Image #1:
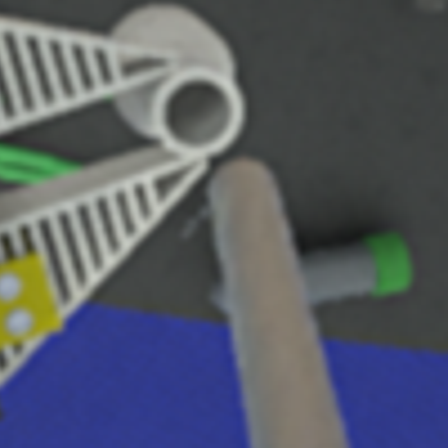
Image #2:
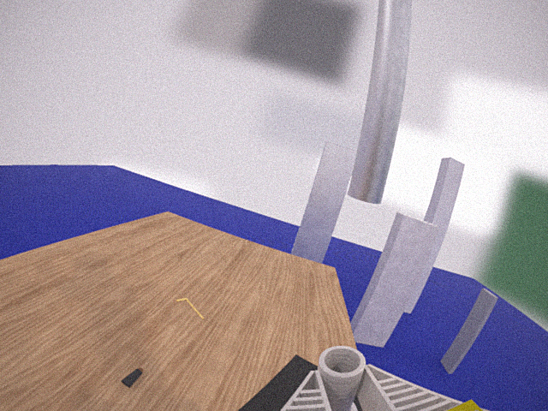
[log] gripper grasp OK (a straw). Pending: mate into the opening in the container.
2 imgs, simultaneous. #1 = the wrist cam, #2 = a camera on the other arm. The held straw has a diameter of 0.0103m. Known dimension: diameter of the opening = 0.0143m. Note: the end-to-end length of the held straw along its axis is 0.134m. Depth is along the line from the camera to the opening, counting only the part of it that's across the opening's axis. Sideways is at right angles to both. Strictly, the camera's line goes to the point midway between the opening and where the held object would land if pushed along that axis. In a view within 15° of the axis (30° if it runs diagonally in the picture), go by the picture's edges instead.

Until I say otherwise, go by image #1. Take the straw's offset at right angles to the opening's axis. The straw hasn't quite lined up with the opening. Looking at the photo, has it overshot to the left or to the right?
It has overshot to the left.
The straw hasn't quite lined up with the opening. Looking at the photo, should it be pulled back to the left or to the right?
It should be pulled back to the right.
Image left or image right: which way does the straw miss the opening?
Image left
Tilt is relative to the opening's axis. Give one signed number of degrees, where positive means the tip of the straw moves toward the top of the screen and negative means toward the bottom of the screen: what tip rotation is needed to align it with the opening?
-11.6
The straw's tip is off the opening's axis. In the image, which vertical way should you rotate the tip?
Down
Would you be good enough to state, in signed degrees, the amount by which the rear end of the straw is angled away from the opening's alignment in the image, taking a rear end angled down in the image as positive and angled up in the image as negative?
+11.6°
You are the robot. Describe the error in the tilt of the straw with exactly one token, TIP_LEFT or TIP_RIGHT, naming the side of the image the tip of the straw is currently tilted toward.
TIP_RIGHT
